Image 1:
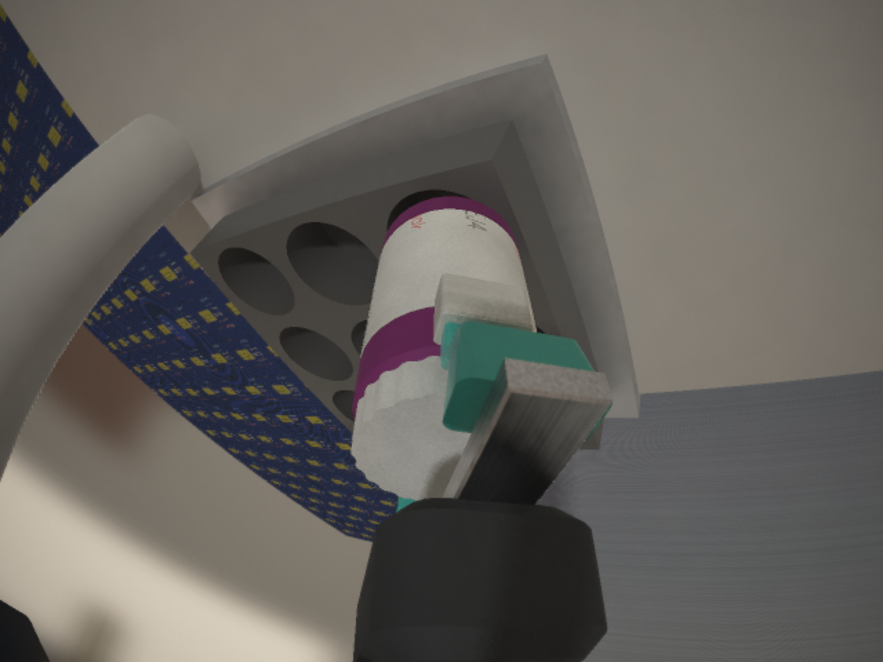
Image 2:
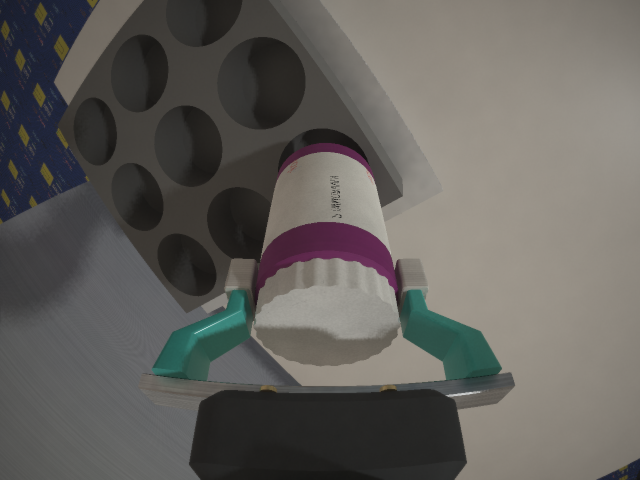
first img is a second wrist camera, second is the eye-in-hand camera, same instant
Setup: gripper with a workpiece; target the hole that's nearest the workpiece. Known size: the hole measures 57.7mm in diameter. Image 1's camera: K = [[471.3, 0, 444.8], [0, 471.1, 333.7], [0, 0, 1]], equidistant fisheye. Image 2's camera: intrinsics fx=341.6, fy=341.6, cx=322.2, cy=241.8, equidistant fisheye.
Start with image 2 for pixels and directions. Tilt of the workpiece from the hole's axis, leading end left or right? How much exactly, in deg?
left, 12°
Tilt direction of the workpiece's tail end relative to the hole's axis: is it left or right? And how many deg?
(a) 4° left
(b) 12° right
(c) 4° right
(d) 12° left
b
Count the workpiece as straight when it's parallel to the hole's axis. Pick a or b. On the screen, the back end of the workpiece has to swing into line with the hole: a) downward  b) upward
b
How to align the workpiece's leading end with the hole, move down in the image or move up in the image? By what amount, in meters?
up, 0.003 m
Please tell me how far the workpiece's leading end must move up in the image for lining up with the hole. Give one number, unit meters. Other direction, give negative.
0.003
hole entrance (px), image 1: (447, 245)
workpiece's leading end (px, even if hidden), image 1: (449, 255)
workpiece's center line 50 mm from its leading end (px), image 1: (450, 334)
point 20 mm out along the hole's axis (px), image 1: (432, 275)
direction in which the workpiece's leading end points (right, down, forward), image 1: [0.00, -0.67, 0.75]
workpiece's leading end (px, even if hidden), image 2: (325, 185)
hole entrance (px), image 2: (323, 175)
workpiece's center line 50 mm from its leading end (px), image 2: (326, 243)
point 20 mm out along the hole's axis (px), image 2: (315, 184)
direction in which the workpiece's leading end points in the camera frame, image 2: [0.00, -0.67, 0.75]
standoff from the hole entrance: 0.009 m
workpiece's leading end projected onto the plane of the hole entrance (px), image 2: (328, 181)
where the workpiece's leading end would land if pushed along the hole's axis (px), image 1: (456, 242)
